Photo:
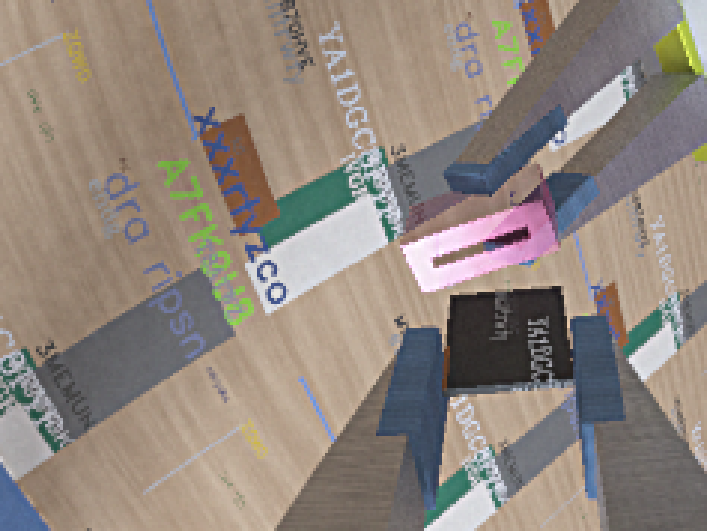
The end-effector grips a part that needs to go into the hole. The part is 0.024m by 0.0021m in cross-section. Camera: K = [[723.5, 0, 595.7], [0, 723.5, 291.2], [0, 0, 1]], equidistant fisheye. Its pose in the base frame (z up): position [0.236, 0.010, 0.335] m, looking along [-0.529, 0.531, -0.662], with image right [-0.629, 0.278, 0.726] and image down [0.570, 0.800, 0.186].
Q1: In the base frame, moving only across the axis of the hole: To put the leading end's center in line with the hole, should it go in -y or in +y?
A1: -y
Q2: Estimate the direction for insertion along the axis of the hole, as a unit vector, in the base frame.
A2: [-0.67, 0.00, -0.74]
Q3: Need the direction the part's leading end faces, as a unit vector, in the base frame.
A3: [-0.67, 0.00, -0.74]
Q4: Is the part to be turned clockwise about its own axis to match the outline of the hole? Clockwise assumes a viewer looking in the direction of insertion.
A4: no
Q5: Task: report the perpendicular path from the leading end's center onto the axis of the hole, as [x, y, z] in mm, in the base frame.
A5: [4.4, -2.1, -4.0]
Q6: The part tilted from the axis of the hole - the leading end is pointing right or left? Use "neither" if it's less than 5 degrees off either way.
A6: neither
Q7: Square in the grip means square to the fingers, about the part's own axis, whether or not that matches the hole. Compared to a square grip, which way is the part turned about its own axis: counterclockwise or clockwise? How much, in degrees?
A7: clockwise, 0.1 degrees
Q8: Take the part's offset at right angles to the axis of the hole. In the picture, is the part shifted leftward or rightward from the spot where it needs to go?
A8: It's shifted rightward.
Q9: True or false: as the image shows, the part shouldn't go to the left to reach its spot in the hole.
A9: False
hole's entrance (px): (480, 247)
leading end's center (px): (506, 294)
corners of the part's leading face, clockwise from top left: (450, 294), (561, 285), (562, 293), (452, 302)
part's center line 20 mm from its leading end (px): (507, 348)
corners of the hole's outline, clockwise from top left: (431, 258), (526, 227), (529, 236), (435, 267)
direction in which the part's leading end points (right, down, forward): [-0.11, -0.52, 0.85]
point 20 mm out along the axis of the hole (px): (477, 291)
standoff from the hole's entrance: 2.15 cm
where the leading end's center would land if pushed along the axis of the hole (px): (506, 247)
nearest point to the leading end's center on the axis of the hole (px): (477, 294)
